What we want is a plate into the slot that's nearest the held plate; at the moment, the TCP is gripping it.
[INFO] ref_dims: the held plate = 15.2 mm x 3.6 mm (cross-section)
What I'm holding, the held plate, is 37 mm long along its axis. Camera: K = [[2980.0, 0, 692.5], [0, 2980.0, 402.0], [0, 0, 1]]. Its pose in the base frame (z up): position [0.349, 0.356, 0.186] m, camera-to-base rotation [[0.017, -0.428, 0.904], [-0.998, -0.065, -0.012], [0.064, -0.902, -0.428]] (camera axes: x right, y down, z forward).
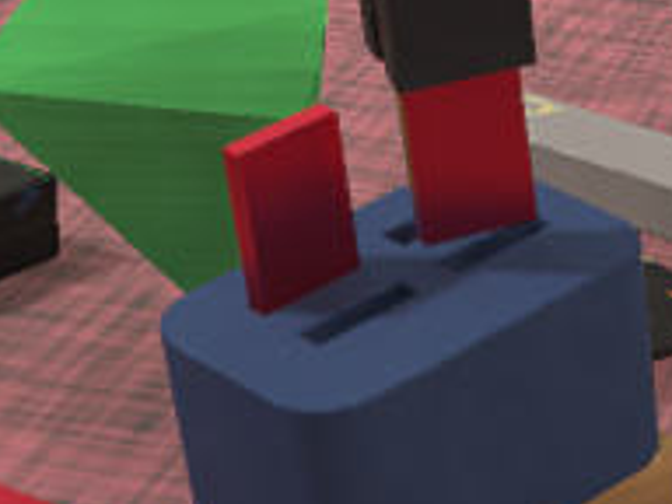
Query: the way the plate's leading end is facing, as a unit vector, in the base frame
[0.15, -0.14, -0.98]
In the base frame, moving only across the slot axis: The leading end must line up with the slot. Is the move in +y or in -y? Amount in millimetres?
1.7 mm -y
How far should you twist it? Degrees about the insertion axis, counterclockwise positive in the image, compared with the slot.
+24
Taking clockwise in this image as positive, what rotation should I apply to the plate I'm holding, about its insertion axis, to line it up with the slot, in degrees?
-24°
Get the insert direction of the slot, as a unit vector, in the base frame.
[0.13, -0.13, -0.98]
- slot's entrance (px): [495, 241]
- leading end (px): [477, 227]
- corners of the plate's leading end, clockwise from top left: [416, 235], [530, 207], [538, 219], [424, 248]
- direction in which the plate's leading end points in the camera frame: [0.08, 0.83, 0.55]
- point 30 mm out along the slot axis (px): [469, 29]
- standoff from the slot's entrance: 3.1 mm
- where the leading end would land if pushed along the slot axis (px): [480, 249]
